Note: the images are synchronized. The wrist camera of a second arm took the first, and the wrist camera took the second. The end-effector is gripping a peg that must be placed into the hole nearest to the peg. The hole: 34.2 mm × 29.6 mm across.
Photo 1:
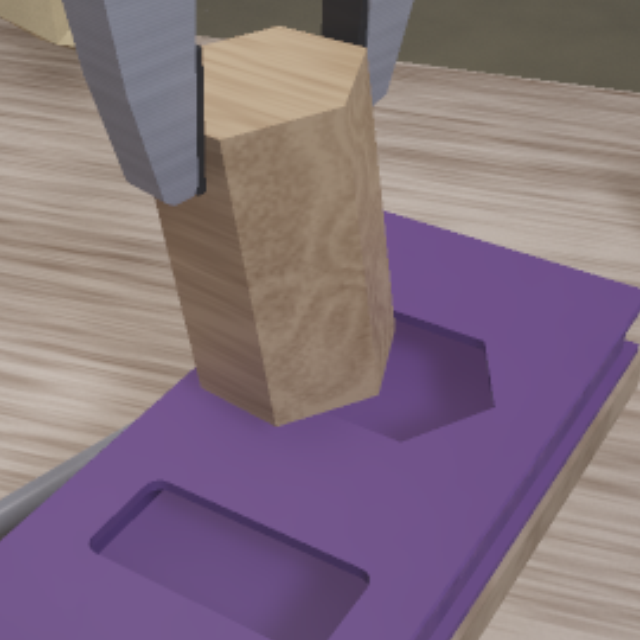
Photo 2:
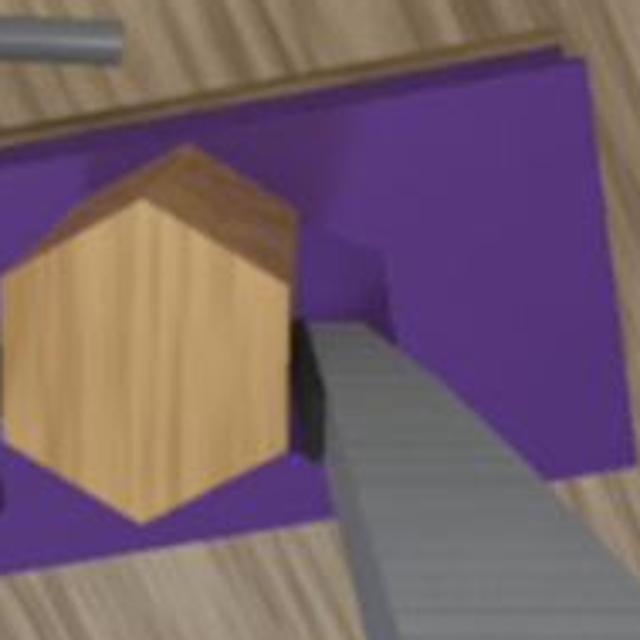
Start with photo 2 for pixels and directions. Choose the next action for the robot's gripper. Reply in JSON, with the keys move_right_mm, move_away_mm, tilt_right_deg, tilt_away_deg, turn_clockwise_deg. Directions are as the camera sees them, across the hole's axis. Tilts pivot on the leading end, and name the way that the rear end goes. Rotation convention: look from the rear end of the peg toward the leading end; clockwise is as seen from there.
{"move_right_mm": 10.5, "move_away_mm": 11.8, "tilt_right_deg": 5, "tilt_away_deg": 5, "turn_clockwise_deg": -11}
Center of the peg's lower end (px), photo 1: (299, 357)
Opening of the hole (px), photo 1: (396, 371)
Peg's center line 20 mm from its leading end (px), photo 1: (281, 250)
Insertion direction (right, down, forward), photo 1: [0.00, 0.78, 0.63]
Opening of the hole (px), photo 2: (278, 333)
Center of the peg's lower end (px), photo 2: (185, 269)
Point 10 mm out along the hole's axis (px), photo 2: (284, 359)
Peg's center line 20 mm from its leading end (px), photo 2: (170, 303)
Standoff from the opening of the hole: 5 mm
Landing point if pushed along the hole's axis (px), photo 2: (185, 259)
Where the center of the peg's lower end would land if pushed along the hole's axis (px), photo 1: (299, 380)
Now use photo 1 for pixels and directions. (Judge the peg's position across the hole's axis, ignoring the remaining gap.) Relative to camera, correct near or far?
Far
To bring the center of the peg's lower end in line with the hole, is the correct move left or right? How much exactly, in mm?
15 mm right
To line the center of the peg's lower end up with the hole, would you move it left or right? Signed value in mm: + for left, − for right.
-15
